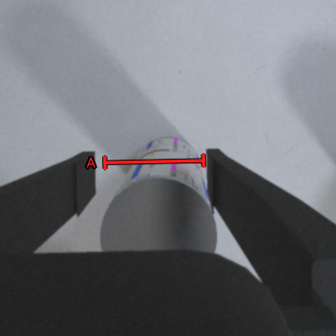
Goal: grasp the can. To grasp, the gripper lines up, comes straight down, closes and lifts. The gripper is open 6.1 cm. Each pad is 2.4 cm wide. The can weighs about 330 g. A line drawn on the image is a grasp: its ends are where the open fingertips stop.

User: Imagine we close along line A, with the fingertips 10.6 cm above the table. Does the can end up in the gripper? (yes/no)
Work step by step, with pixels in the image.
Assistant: Open fingertips: (104, 162) and (203, 160)
Way in: clear.
The fingers overlap it by 1.6 cm from their tips.
They meet a corner or a slope.
That's too steep for friction to hold.
Answer: no
